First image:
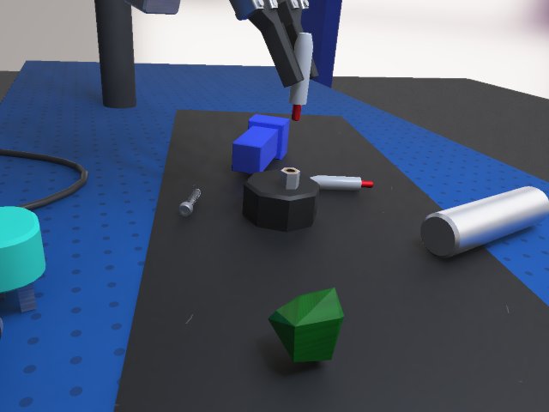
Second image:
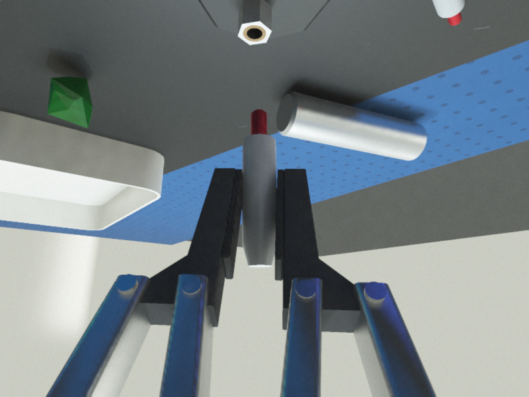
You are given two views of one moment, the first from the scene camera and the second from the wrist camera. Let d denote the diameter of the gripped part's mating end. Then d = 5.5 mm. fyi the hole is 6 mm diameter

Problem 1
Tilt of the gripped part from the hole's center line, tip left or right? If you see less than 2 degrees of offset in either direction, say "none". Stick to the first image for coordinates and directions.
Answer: none
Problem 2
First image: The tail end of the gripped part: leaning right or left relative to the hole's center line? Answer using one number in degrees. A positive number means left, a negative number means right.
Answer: -1
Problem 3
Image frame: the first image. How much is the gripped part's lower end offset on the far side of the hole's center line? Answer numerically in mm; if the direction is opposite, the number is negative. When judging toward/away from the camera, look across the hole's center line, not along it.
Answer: 2.5
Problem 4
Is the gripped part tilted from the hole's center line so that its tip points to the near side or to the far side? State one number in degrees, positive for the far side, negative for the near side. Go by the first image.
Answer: -1
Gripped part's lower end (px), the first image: (295, 120)
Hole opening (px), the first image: (290, 170)
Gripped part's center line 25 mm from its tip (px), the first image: (300, 80)
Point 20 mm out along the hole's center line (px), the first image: (293, 141)
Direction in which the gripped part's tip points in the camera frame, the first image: [-0.09, 0.91, 0.40]
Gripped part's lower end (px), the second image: (258, 112)
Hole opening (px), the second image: (254, 33)
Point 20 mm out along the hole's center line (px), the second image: (253, 79)
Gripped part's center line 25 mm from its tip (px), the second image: (259, 180)
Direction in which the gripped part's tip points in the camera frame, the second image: [-0.01, -0.96, 0.28]
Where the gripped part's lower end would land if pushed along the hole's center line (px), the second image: (260, 31)
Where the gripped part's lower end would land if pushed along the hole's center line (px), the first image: (290, 169)
